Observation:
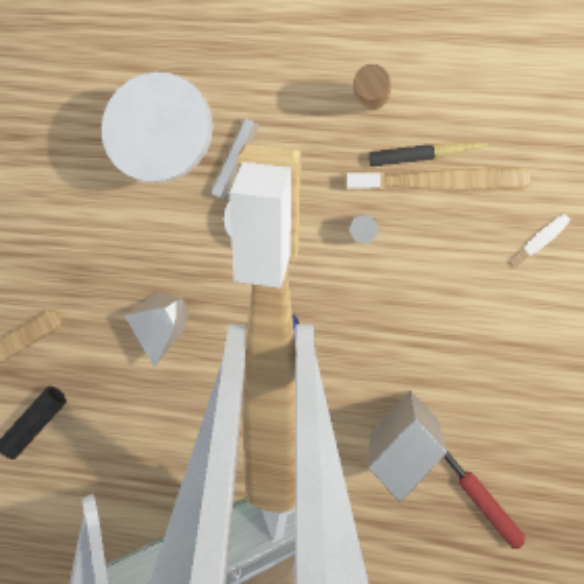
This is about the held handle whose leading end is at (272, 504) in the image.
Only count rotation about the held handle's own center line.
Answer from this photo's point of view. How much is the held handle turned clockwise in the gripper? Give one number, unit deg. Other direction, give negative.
10.1
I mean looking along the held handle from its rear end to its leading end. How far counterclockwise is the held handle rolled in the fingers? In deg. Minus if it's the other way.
-10.1
